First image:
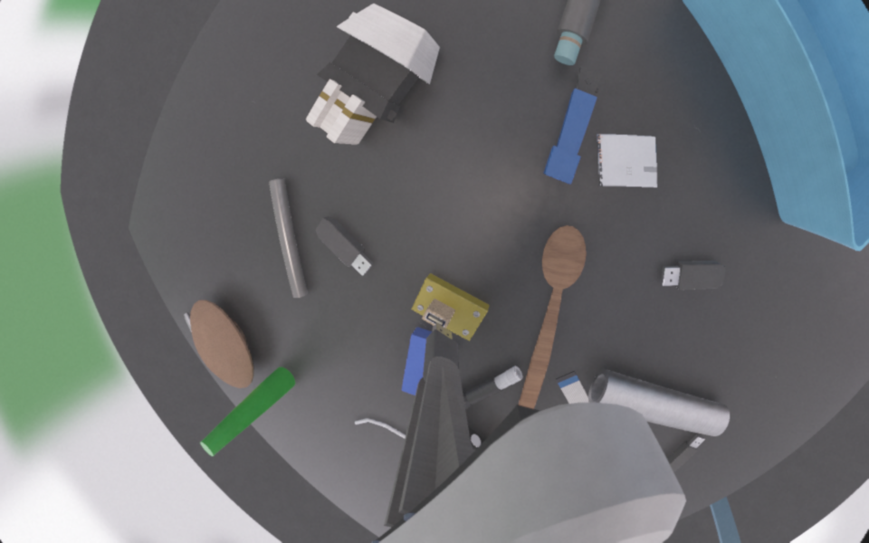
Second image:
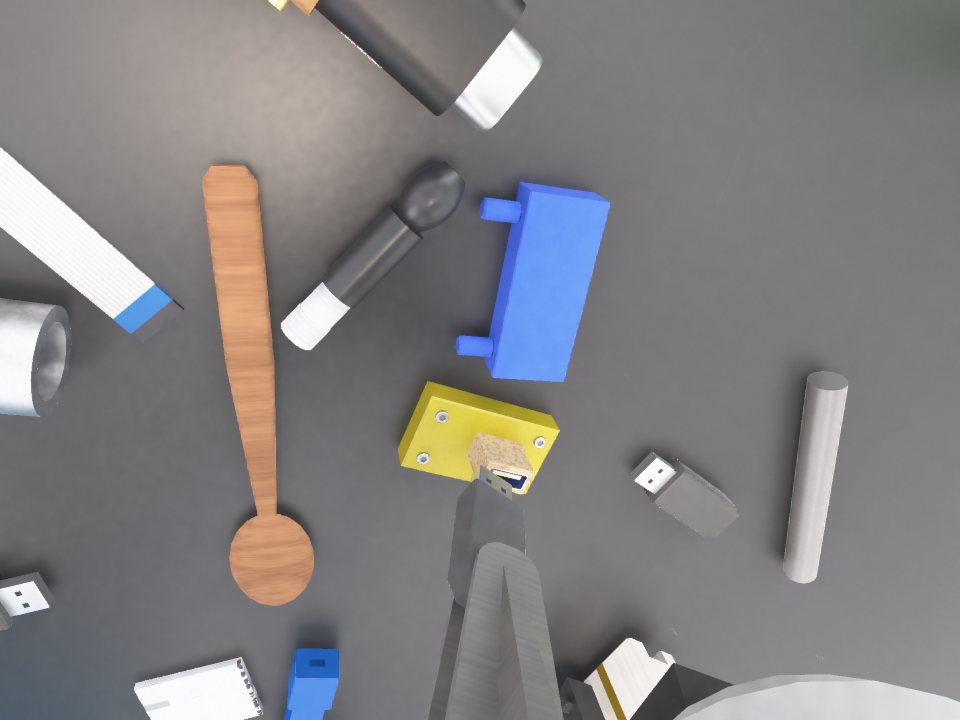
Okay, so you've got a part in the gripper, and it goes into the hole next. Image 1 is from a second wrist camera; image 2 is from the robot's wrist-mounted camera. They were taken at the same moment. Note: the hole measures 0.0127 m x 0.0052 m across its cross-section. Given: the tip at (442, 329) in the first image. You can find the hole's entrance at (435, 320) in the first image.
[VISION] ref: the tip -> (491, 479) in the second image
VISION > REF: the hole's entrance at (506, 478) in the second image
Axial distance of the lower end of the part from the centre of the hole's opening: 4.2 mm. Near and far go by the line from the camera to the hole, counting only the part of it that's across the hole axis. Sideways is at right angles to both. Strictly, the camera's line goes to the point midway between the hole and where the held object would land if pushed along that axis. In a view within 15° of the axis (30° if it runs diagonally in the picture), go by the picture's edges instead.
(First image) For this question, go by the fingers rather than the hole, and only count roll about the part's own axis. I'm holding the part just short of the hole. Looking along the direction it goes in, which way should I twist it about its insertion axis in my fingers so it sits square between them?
Counterclockwise

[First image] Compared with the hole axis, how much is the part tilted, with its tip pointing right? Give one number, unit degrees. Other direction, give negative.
-15

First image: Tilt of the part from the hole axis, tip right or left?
Left

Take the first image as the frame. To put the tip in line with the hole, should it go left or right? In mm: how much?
6.7 mm left

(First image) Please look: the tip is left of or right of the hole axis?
Right

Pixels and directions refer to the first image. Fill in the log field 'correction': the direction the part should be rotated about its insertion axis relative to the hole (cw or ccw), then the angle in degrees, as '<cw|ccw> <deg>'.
ccw 14

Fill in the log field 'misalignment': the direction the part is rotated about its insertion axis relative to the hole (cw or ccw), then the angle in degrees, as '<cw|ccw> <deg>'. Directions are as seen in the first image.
cw 14
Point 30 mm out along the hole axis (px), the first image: (420, 344)
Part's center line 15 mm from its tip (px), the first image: (441, 344)
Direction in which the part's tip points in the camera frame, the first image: [0.04, -0.39, 0.92]
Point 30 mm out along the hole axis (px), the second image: (533, 547)
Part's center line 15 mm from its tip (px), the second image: (490, 510)
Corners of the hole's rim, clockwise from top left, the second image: (491, 467), (527, 476), (520, 489), (484, 481)
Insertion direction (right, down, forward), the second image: [-0.21, -0.45, 0.87]
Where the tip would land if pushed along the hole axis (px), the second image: (488, 471)
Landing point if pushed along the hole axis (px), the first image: (443, 326)
